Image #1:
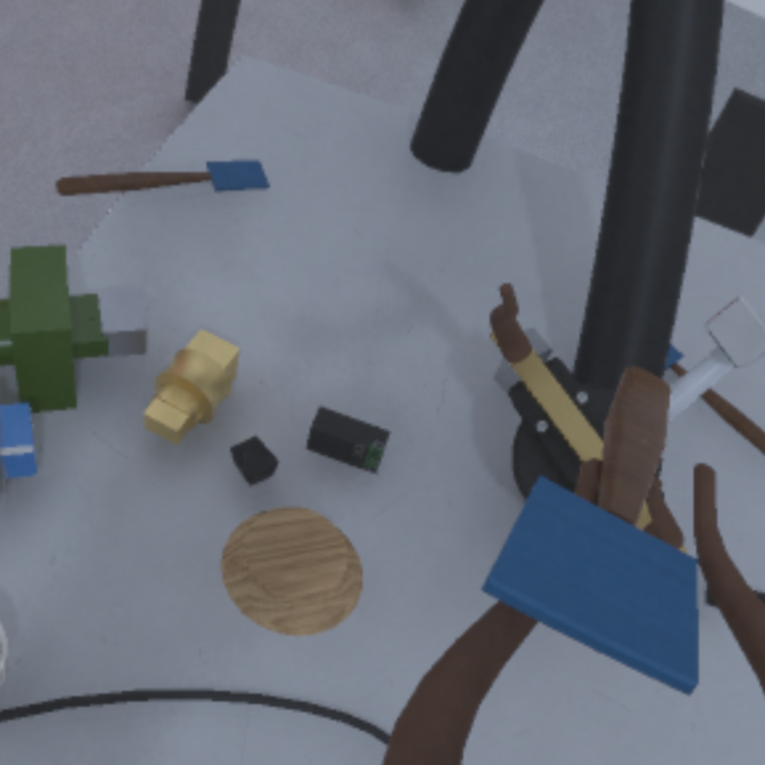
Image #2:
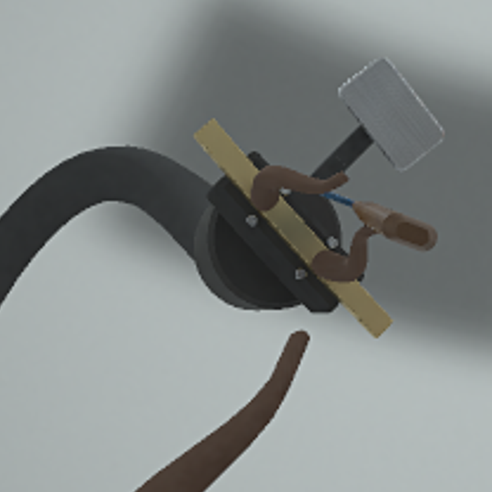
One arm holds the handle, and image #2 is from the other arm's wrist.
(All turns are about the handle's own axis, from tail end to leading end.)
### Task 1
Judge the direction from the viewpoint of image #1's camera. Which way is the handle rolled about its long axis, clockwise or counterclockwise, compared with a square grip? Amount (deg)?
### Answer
clockwise, 27°
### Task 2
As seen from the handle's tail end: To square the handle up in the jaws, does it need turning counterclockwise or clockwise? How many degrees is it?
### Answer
counterclockwise, 27°
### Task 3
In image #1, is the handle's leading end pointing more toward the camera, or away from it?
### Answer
away
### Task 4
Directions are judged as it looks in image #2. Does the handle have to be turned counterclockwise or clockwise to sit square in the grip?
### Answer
clockwise
